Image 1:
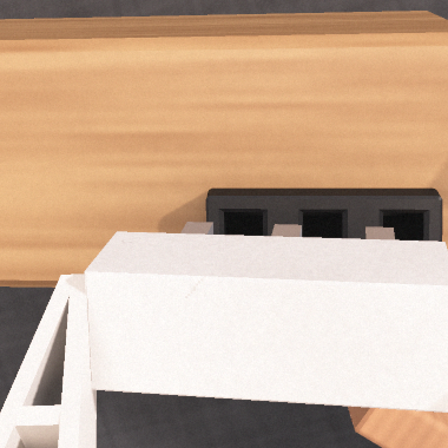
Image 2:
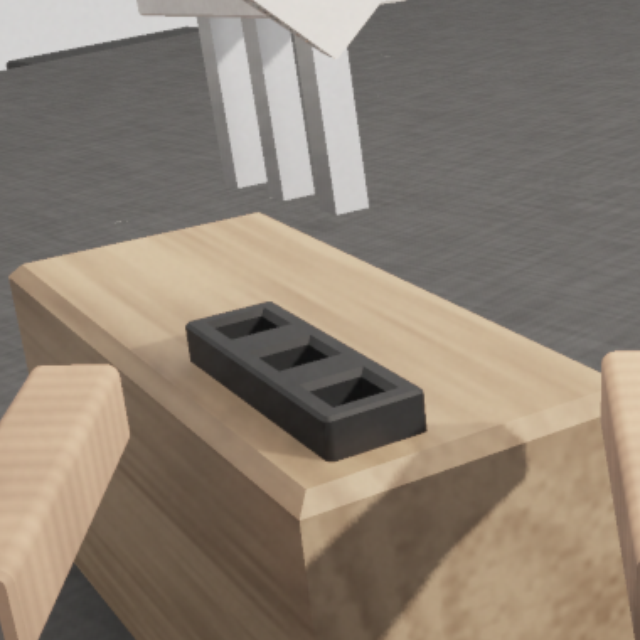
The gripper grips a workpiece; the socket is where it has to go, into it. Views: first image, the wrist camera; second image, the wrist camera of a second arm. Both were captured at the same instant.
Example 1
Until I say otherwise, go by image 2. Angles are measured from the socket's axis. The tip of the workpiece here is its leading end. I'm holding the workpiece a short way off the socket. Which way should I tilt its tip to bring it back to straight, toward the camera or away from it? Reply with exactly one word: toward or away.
away

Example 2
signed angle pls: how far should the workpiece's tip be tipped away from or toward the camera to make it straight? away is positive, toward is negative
+4°

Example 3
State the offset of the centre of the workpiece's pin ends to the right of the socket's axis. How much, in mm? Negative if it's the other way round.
1.7

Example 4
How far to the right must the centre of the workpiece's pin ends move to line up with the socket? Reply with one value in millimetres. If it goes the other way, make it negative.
-1.7

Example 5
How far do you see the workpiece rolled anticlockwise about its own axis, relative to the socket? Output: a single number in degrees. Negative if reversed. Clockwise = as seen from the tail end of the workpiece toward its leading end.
0

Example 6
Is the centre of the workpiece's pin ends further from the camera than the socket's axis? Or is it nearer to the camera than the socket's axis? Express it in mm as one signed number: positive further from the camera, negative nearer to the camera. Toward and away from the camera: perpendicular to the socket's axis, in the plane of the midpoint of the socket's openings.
6.5

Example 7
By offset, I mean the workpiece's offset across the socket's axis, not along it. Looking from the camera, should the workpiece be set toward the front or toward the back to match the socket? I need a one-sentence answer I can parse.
It should be set toward the front.

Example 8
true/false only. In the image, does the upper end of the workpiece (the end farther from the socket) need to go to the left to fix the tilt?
false
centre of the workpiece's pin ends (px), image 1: (288, 237)
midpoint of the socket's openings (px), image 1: (322, 232)
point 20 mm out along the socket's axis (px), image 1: (329, 280)
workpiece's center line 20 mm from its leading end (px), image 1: (275, 292)
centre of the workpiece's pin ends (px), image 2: (292, 195)
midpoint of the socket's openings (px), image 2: (295, 352)
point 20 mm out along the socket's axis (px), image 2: (272, 168)
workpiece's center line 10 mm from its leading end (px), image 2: (277, 100)
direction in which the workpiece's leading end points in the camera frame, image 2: [0.11, 0.93, 0.35]
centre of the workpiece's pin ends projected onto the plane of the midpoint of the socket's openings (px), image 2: (308, 329)
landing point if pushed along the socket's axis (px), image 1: (287, 205)

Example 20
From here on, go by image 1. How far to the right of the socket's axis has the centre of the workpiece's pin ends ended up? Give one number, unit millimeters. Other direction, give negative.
-4.9

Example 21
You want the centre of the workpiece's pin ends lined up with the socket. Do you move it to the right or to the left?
right

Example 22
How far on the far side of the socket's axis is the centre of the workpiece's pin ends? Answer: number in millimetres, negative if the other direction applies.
-4.6

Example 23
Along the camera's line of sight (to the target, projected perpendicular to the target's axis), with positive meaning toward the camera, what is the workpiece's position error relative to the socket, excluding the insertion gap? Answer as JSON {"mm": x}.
{"mm": 4.6}
